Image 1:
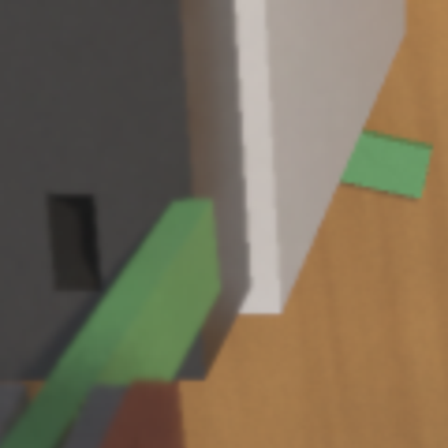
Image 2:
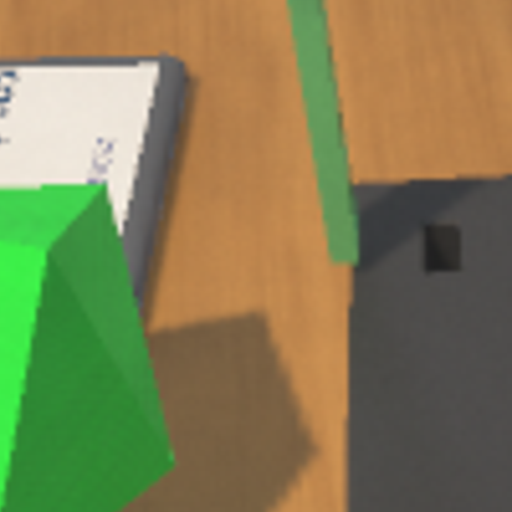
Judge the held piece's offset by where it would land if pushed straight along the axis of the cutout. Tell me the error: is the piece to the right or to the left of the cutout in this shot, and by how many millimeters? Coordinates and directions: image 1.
To the right, 9.9 millimeters
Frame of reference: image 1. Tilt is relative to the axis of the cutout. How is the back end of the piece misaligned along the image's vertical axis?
Tilted up
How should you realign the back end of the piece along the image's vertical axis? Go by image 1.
Tilt it down
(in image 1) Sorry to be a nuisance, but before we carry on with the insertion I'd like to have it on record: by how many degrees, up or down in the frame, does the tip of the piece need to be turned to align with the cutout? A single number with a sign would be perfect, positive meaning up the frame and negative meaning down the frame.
+2.8°
